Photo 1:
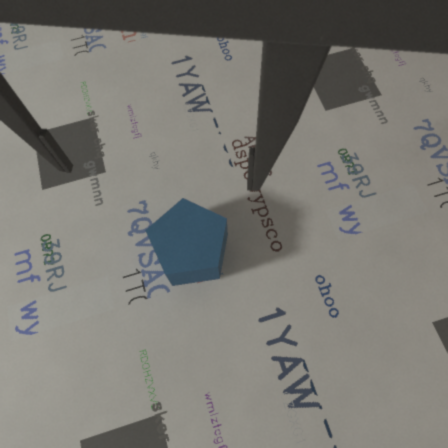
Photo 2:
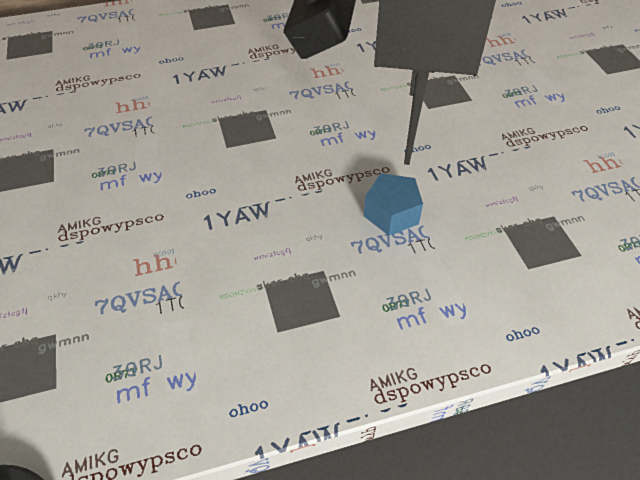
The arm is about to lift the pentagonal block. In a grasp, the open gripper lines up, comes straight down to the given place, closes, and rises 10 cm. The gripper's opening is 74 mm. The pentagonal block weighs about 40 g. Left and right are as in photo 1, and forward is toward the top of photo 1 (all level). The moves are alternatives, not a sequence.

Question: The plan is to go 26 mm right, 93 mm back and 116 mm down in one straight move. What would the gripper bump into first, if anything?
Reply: The table

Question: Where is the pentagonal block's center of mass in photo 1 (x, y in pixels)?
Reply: [190, 244]

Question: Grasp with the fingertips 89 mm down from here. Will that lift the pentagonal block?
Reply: Yes.

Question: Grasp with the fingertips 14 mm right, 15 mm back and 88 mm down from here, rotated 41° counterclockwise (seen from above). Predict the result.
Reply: It slips out as the fingers close.

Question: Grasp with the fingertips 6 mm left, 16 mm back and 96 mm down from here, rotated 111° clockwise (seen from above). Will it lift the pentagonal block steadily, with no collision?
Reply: No.

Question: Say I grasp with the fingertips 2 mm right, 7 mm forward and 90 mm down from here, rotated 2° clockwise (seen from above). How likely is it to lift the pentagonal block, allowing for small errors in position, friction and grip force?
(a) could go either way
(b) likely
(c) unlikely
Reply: b
